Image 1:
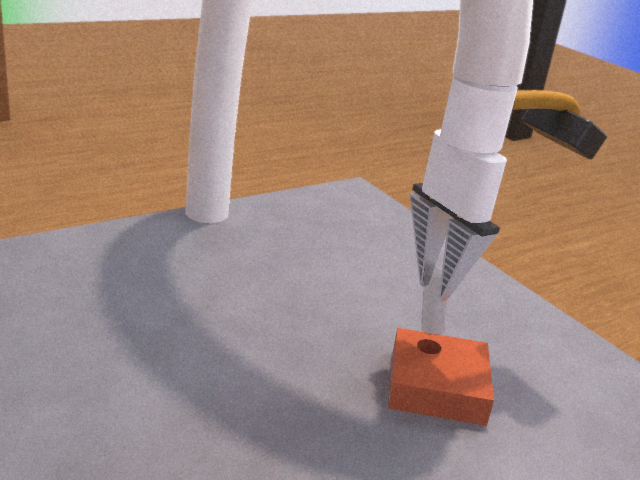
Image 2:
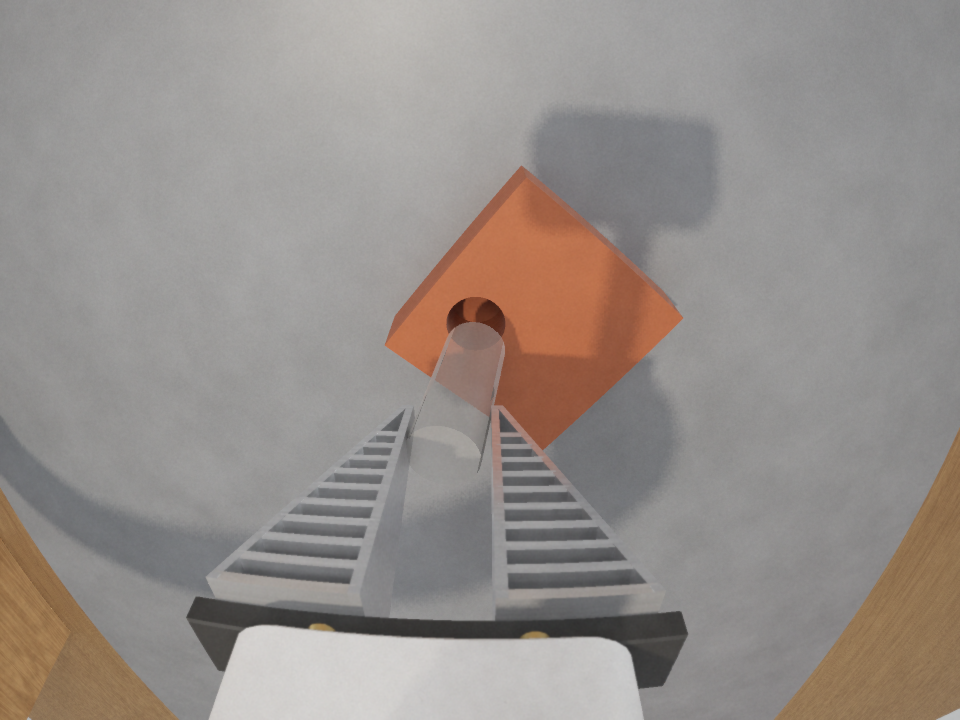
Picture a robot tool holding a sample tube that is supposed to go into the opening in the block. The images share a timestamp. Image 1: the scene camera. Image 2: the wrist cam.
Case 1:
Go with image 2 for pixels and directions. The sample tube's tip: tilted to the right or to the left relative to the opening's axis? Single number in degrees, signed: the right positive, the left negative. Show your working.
Tip at (475, 347)
50 mm back along its center line: (446, 444)
If it were straight, that would be at (472, 437)
The difference has a component of 26.5 px to the left
At about 3.86 px/mm, that's 26.5 / 3.86 = 6.9 mm
Its back end leans asin(6.9 / 50) = 8° that way, so its tip points to the right
Answer: +8

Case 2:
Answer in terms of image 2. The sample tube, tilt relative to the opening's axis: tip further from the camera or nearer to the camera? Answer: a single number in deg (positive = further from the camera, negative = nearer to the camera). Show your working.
If it were straight, the sample tube would be seen about 28° from end-on
It's seen about 32° from end-on
Its back end leans 32 - 28 = 4° further from the camera, so its tip points nearer to the camera
Answer: -4

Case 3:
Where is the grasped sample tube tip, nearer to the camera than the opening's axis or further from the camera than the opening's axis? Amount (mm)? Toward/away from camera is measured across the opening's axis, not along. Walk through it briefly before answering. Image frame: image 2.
Image 2: tip at (475, 347), opening at (475, 324)
Image 1: tip at (433, 329), opening at (429, 346)
Let g be the gap along the axis, d the offset away from image 2's camera, and s the offset to the right in image 2
s ≈ 0.2 mm
In image 2 it looks 7.7 mm out along the axis: 0.43 g + 0.9 d = 7.7
In image 1 it looks 14.6 mm out along the axis: 0.82 g - 0.39 d - 0.41 s = 14.6
Solving: g = 17.9 mm, d = 0.0 mm
Answer: 0.0 mm
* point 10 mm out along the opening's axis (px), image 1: (431, 337)
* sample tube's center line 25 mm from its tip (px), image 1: (434, 303)
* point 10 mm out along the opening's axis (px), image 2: (475, 336)
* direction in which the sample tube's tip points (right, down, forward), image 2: [0.15, -0.53, 0.84]
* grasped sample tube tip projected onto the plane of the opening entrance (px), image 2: (476, 324)
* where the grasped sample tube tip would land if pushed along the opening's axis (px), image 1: (429, 346)

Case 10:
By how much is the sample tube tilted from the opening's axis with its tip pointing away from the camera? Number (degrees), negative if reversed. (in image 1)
-3

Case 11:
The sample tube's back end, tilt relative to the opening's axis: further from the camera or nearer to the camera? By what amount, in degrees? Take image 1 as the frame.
3° further
